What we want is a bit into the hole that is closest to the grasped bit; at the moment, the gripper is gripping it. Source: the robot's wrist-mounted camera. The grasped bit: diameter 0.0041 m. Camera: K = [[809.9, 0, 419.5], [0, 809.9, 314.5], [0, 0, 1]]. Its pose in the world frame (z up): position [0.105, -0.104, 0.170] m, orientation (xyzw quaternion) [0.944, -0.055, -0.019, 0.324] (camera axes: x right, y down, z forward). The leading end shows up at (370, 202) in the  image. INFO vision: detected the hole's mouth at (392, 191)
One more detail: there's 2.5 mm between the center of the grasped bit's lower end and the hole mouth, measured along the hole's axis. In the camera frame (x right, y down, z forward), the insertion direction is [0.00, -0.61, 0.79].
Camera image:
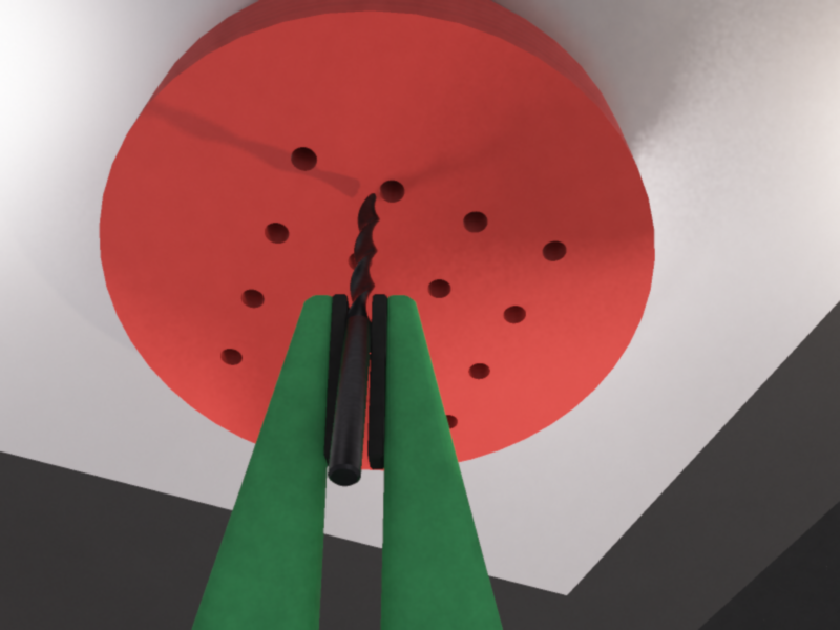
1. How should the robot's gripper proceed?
Move the bit 3.8 mm right and 1.2 mm closer to the camera. Then slide it straight in.
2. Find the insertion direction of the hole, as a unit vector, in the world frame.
[0.00, 0.00, -1.00]
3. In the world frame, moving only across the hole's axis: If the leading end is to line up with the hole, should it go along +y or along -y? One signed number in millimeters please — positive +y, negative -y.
0.4
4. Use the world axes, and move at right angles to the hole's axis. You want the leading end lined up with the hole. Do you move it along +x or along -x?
+x
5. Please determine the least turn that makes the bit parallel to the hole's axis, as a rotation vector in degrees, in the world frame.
[0, 0, 0]
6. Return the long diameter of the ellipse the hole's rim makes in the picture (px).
26 px
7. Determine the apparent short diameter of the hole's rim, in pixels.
22 px
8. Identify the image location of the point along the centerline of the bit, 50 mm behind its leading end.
(352, 386)
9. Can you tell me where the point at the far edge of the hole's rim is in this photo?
(391, 202)
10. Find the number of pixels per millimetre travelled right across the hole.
5.3
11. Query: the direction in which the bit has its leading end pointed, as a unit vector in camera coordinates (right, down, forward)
[0.00, -0.61, 0.79]
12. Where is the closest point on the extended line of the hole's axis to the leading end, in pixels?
(391, 198)
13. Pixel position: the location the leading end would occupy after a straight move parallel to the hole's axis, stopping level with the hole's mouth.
(371, 195)
